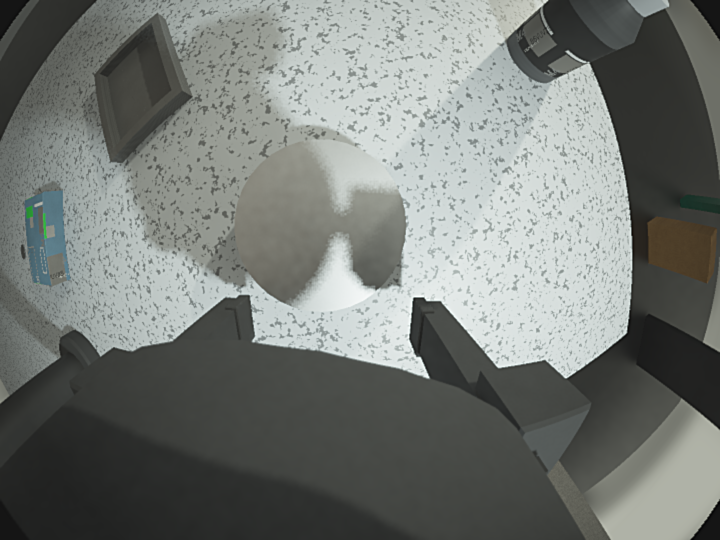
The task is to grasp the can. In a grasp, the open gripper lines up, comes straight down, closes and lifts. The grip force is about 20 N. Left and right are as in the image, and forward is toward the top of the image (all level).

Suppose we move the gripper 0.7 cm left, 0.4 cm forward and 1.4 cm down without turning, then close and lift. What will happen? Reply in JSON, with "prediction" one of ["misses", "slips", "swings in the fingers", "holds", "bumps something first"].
{"prediction": "slips"}

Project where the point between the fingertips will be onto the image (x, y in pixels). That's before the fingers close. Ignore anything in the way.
(318, 302)

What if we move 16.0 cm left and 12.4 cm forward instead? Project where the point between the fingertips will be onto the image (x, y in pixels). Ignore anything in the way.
(96, 126)

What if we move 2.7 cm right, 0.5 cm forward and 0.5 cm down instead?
(383, 305)

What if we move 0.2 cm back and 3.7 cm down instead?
(334, 297)

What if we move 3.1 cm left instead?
(269, 318)

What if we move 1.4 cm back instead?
(331, 343)

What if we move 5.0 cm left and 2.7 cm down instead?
(253, 299)

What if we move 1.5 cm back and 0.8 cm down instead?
(332, 339)
